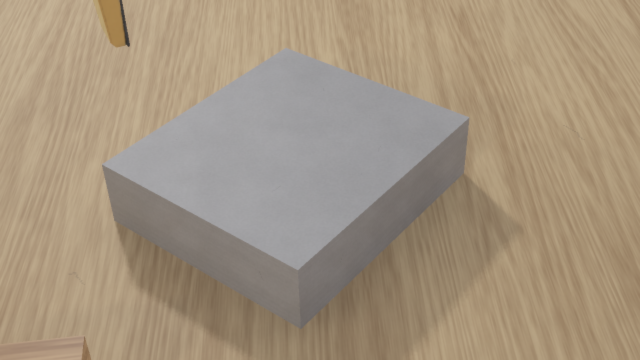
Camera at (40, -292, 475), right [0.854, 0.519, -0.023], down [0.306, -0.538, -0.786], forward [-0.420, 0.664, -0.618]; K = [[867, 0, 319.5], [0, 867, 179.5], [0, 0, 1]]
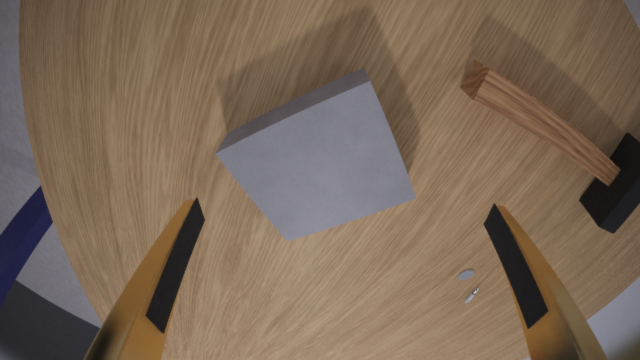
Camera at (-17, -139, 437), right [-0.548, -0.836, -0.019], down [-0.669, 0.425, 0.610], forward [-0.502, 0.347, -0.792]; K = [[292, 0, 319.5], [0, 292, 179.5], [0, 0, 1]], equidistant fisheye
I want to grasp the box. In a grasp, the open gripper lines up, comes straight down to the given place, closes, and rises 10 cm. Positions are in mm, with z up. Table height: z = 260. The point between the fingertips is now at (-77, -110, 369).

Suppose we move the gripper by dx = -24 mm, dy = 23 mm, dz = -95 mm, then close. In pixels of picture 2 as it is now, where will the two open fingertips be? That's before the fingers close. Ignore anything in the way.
(252, 147) and (405, 150)

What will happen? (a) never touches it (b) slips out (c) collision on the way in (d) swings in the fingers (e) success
c
